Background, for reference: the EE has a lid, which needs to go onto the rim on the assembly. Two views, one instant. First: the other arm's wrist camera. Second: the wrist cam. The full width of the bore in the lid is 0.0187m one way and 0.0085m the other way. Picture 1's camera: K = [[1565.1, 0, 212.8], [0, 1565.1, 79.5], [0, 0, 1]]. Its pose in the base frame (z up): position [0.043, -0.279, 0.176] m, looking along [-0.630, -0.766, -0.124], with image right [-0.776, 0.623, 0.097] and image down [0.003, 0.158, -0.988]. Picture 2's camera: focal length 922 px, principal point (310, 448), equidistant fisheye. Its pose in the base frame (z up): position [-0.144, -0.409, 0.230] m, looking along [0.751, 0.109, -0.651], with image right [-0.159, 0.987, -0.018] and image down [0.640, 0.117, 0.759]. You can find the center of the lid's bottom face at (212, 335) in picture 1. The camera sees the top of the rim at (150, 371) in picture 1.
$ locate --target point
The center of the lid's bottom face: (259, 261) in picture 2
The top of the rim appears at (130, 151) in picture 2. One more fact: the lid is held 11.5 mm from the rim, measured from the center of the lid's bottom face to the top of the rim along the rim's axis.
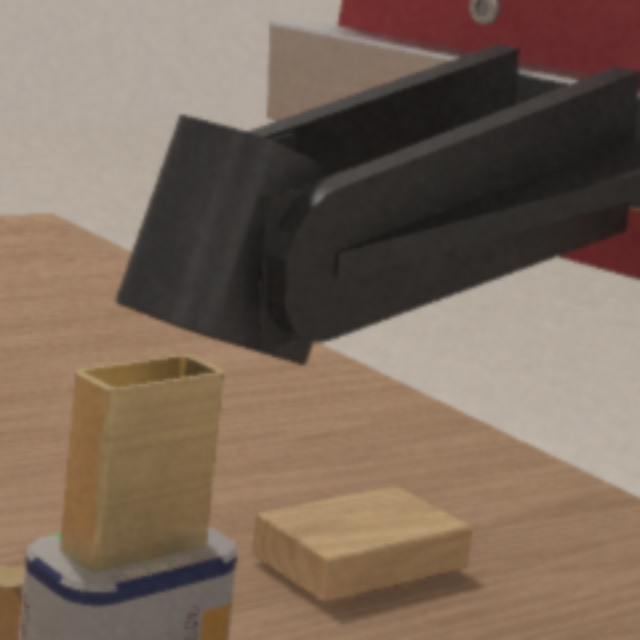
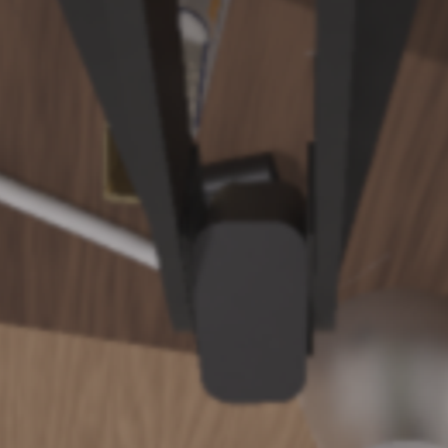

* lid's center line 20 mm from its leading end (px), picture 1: (271, 160)
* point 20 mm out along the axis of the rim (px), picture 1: (166, 211)
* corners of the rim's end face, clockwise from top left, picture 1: (71, 370), (189, 353), (228, 372), (108, 390)
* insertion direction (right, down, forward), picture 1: [-0.10, 0.99, 0.12]
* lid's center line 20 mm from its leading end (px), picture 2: (251, 313)
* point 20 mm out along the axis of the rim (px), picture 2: (104, 232)
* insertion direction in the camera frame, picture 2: [0.02, -0.76, 0.65]
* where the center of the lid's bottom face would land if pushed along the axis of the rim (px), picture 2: (264, 214)
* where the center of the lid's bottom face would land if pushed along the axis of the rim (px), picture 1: (201, 436)
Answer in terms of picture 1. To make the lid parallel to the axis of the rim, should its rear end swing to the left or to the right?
left
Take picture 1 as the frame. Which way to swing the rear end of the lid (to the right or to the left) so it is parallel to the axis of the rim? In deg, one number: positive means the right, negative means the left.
-13
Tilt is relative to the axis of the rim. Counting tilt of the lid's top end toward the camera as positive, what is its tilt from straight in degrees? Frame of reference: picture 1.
-14°
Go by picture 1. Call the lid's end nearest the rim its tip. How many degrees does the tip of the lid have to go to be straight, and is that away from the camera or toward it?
14°, away from the camera
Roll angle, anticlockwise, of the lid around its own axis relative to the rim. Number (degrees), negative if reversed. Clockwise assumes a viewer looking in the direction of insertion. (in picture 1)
9
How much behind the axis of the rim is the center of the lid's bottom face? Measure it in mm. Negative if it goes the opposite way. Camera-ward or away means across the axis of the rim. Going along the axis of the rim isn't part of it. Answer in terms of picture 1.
-21
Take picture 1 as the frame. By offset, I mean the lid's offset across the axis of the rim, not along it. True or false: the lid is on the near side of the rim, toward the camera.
True
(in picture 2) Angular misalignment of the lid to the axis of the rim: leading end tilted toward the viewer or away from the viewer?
away
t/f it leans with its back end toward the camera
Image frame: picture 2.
true
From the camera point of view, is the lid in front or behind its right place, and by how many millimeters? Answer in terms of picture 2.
Behind, 6 mm
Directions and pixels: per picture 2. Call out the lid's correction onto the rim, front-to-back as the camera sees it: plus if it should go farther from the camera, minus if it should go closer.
-6 mm
